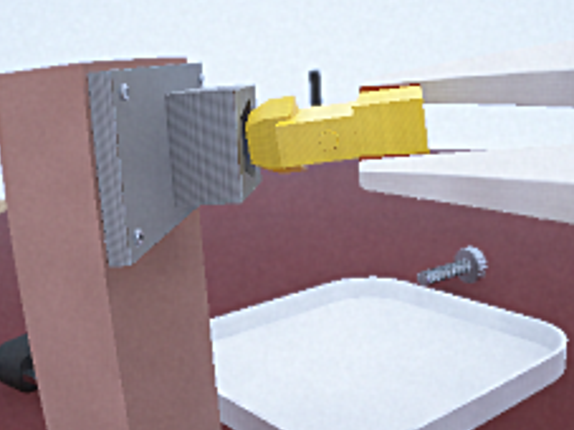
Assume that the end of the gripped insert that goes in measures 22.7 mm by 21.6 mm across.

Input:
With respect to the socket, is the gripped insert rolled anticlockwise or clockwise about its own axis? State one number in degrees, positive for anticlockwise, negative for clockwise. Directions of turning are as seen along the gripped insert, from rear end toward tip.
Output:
3
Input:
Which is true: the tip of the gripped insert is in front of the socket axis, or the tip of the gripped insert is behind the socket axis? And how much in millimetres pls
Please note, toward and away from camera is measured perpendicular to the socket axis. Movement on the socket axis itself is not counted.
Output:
Can't tell exactly from this view: probably between 9 mm in front and 8 mm behind. A closer look or another angle would help.
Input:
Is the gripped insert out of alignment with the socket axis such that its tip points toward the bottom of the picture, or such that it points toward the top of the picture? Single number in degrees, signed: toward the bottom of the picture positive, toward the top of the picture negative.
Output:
6
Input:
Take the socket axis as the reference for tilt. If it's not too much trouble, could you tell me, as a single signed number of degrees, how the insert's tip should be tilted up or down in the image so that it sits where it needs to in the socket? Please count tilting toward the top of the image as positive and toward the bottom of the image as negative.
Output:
+6°
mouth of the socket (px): [249, 139]
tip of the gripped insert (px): [253, 141]
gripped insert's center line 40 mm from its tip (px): [391, 122]
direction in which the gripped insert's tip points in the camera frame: [-0.98, 0.10, 0.19]
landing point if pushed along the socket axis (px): [247, 141]
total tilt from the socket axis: 6 degrees
